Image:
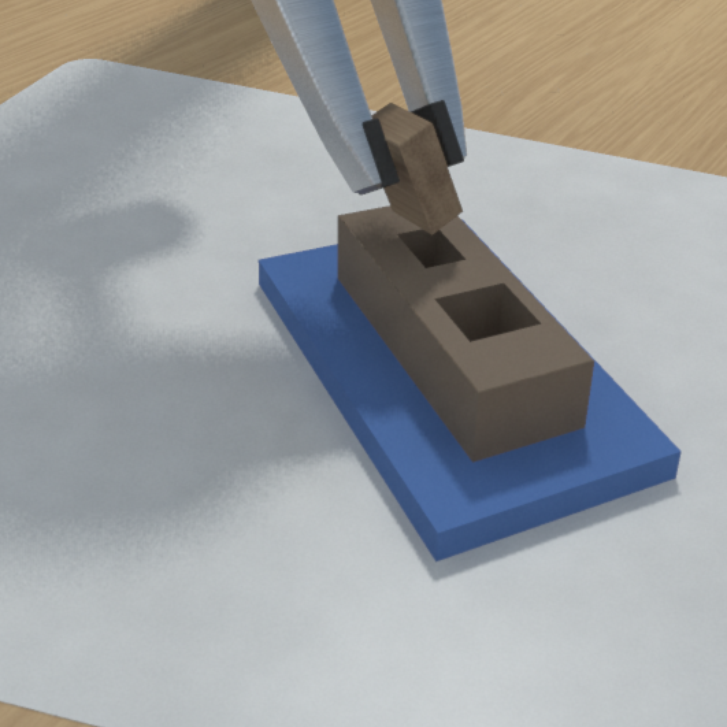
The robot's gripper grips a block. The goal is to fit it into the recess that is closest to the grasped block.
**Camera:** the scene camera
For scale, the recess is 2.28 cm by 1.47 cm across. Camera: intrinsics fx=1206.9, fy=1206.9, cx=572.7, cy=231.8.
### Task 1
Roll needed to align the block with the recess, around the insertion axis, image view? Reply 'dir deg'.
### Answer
cw 13
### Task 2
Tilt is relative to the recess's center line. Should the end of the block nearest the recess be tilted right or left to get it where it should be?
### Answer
left
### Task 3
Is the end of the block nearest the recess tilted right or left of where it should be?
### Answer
right
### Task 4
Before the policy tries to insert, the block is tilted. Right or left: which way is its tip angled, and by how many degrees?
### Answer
Right, 19 degrees
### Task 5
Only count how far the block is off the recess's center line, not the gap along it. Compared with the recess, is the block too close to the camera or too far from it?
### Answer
Too far
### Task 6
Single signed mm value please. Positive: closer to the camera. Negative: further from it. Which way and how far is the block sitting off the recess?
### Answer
-4
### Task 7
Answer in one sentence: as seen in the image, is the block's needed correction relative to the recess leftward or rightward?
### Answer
Its needed correction is rightward.
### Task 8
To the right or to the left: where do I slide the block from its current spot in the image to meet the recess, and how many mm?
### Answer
To the right, 2 mm
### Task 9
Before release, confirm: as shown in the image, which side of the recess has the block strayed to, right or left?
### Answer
Left
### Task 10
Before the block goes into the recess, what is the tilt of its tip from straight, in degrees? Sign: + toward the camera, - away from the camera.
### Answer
-10°
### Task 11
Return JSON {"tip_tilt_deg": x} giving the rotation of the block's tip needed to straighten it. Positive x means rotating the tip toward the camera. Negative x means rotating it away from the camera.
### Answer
{"tip_tilt_deg": 10}
